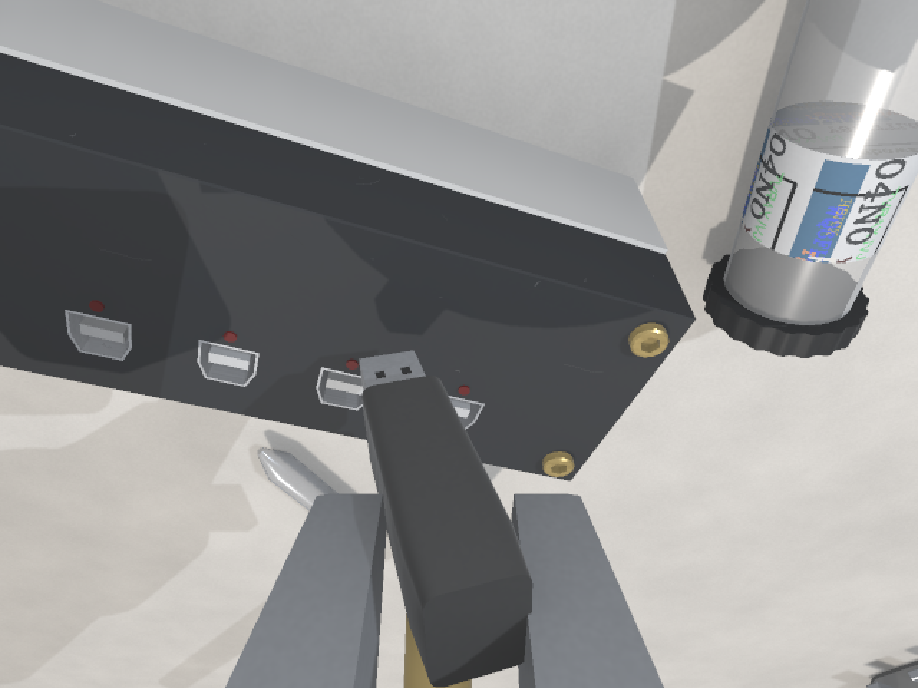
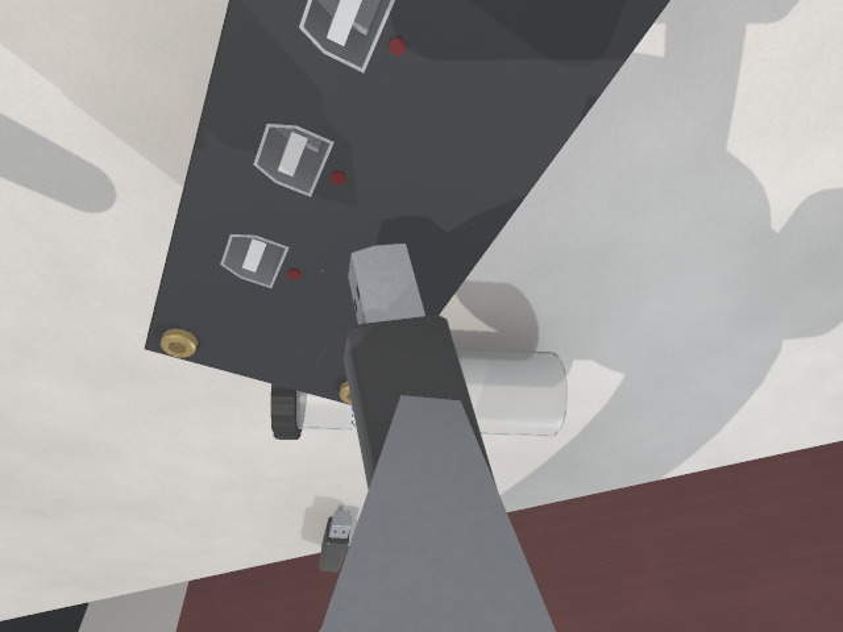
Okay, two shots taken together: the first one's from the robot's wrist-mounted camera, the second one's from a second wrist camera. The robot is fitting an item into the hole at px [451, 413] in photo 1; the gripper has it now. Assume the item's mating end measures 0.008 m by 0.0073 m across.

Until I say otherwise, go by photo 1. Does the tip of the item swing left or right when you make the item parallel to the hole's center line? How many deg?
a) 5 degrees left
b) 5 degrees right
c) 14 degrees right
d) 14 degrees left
c
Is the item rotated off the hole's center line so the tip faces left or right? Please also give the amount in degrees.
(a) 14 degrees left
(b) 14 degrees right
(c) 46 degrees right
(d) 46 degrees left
a
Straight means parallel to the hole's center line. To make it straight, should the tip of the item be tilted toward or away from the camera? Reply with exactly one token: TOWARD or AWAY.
TOWARD
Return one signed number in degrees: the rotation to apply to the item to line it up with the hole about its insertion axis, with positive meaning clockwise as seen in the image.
19
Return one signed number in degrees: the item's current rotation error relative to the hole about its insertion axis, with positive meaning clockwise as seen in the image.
-19
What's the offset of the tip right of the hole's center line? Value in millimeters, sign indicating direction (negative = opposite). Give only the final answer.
-10.5
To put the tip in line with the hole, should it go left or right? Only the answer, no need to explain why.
Right
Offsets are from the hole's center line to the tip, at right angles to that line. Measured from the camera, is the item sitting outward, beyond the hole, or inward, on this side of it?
Inward
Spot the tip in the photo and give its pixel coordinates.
[388, 375]
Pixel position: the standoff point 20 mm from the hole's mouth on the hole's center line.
[451, 511]
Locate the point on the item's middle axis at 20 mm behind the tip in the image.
[417, 456]
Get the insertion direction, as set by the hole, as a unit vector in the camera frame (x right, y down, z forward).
[-0.01, -0.67, 0.74]
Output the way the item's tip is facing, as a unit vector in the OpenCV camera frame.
[-0.27, -0.44, 0.86]
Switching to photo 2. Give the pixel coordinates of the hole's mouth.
[253, 259]
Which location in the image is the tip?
[375, 261]
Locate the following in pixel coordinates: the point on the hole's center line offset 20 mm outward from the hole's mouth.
[224, 354]
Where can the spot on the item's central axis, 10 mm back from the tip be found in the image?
[390, 323]
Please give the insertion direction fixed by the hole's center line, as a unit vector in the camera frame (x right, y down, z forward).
[-0.03, -0.70, 0.71]
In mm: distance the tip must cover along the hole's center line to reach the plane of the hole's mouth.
9.0 mm
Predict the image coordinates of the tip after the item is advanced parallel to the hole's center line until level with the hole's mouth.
[377, 224]
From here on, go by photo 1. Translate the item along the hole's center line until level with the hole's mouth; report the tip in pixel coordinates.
[393, 335]
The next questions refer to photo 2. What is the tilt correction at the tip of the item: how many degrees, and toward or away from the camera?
14° away from the camera
